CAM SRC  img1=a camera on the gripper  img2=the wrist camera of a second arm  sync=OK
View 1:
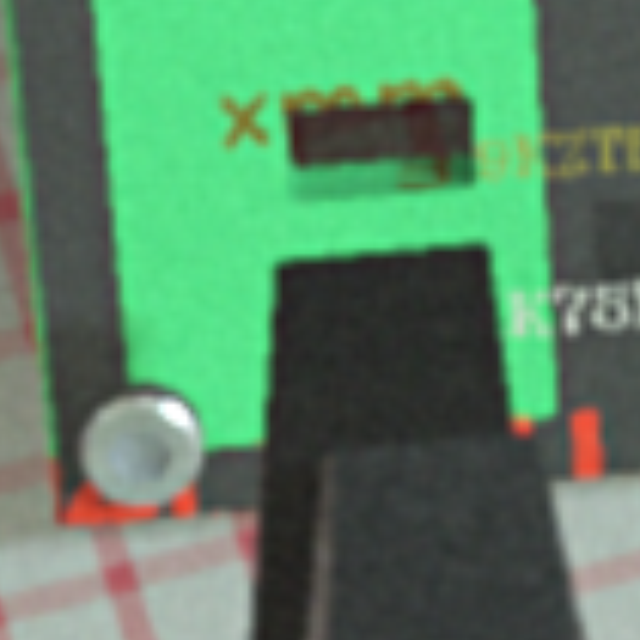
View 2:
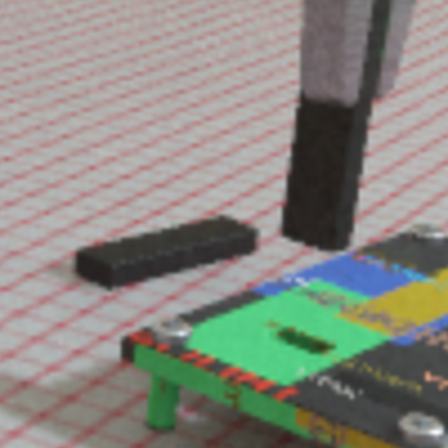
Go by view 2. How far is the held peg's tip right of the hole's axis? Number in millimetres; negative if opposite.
0.0

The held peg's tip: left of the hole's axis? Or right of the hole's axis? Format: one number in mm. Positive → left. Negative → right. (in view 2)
0.0

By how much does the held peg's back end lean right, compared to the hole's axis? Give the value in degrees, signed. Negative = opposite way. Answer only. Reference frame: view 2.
0
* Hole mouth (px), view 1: [380, 149]
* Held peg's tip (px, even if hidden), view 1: [385, 297]
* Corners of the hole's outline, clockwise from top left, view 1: [279, 109], [473, 92], [480, 188], [286, 205]
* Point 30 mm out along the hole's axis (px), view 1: [388, 443]
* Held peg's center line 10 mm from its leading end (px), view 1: [389, 405]
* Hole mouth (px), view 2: [300, 341]
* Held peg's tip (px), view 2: [314, 243]
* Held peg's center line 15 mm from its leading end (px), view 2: [327, 152]
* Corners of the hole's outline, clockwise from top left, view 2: [263, 335], [283, 326], [337, 347], [318, 355]
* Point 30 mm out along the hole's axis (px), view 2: [325, 165]
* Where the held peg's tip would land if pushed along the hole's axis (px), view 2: [300, 341]
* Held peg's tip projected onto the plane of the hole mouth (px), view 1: [381, 149]

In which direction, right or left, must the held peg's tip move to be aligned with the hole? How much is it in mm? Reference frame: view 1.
0.0 mm
